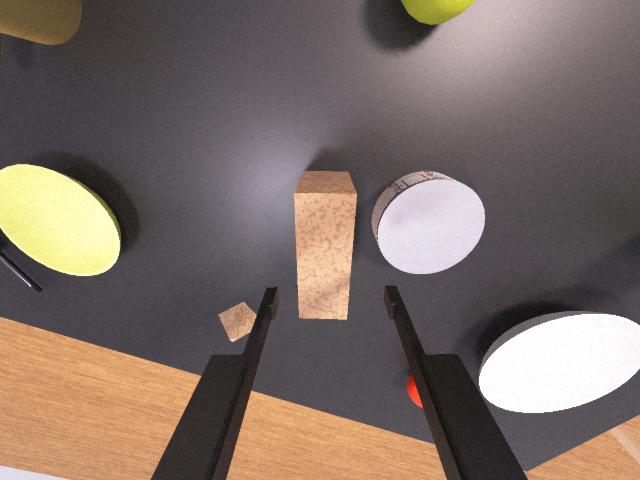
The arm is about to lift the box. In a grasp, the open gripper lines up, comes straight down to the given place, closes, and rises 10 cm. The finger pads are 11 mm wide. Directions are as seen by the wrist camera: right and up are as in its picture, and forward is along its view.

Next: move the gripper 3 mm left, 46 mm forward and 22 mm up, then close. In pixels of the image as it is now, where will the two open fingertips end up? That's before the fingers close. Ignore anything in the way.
(285, 252) and (364, 250)

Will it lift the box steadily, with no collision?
Yes

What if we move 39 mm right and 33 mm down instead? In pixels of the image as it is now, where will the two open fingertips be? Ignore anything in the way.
(344, 350) and (450, 349)

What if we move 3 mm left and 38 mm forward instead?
(284, 282) and (367, 281)

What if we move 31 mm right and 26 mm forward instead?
(329, 285) and (419, 284)

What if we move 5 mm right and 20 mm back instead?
(280, 302) and (404, 301)
